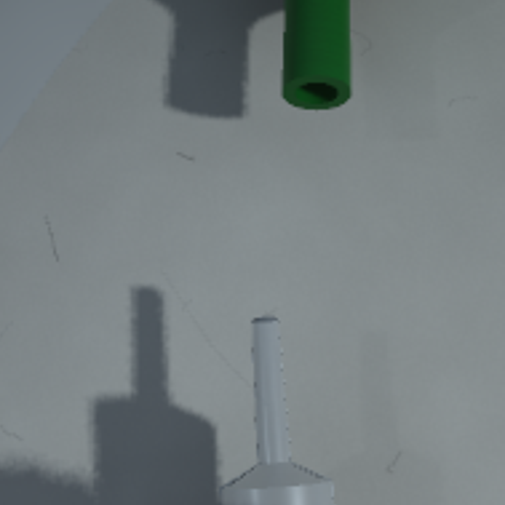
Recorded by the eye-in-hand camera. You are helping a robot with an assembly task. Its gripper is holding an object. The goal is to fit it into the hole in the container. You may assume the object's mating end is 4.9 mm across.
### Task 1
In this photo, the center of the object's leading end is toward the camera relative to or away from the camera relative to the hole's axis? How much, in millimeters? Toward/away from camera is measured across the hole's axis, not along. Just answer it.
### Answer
toward, 1.0 mm
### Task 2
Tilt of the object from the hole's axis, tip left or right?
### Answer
left
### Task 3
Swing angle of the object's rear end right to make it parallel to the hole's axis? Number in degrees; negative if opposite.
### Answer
-3.6
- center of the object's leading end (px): [265, 319]
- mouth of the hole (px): [316, 93]
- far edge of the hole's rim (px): [315, 104]
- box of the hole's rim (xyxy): [294, 82, 338, 104]
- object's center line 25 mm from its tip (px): [276, 493]
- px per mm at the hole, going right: 6.2
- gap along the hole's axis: 38.4 mm
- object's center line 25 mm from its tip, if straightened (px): [265, 493]
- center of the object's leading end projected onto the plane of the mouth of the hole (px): [270, 90]
